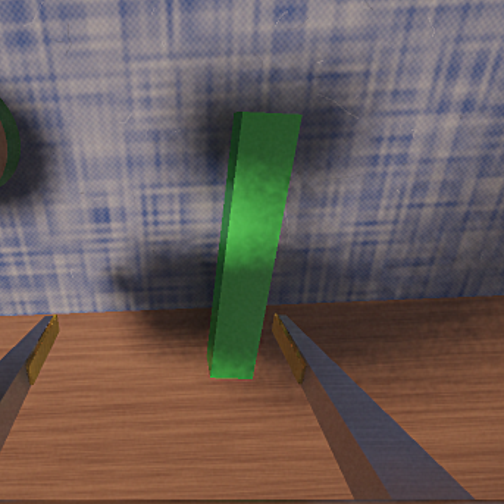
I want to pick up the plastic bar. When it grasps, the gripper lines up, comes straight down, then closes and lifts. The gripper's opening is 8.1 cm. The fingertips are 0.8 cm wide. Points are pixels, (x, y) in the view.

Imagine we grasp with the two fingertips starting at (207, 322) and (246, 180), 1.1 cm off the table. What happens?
A finger hits the plastic bar on the way in.
